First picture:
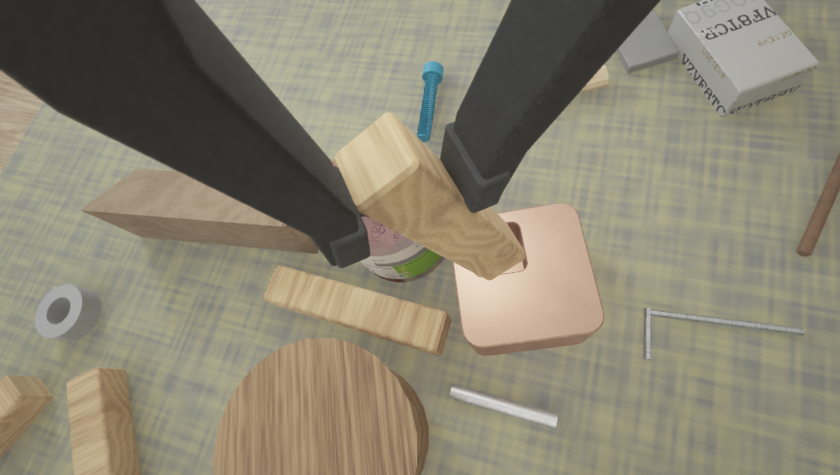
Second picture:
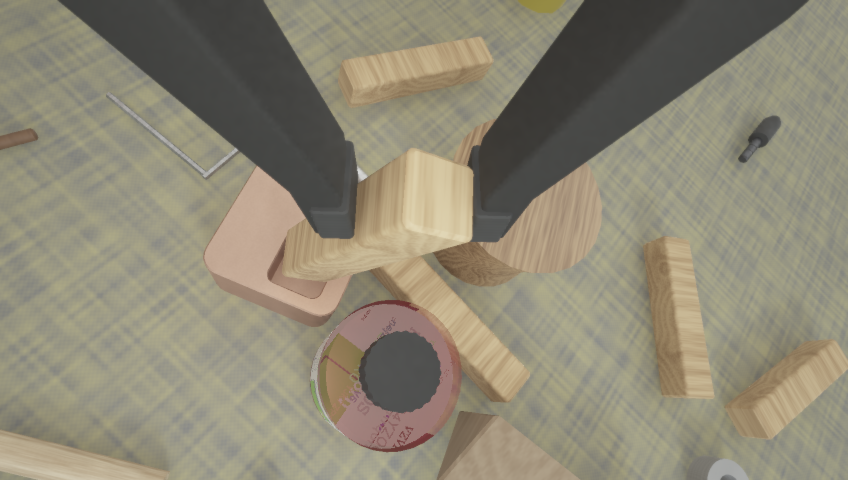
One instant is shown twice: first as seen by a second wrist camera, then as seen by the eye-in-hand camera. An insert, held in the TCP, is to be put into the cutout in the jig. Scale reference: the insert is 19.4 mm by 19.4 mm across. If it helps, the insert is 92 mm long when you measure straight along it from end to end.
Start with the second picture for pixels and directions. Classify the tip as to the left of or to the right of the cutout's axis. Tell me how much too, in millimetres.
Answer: Right, 1.0 mm

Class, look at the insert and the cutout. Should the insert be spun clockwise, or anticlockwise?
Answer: clockwise

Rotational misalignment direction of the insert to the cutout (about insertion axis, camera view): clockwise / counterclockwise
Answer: counterclockwise

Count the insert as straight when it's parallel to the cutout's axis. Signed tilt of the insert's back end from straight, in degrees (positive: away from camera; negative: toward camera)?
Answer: -3°

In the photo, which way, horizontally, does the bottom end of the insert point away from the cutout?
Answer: Left

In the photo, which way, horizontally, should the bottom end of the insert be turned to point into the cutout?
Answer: Right

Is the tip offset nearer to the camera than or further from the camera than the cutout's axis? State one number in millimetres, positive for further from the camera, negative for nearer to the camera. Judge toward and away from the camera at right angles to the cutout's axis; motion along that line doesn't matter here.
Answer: 2.7

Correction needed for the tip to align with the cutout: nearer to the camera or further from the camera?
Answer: Nearer
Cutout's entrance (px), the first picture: (497, 249)
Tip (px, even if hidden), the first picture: (497, 251)
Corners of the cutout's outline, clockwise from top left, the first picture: (467, 229), (518, 221), (528, 269), (475, 277)
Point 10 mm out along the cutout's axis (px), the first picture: (496, 241)
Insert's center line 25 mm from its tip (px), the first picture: (474, 235)
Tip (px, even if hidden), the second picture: (308, 255)
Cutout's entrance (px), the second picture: (303, 265)
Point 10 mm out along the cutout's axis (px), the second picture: (304, 258)
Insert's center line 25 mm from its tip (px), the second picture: (331, 244)
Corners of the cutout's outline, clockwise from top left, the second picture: (290, 230), (339, 253), (316, 300), (264, 278)
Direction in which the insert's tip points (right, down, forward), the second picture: [-0.55, 0.18, 0.82]
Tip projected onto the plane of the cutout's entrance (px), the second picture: (307, 259)
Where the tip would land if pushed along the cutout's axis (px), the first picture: (497, 255)
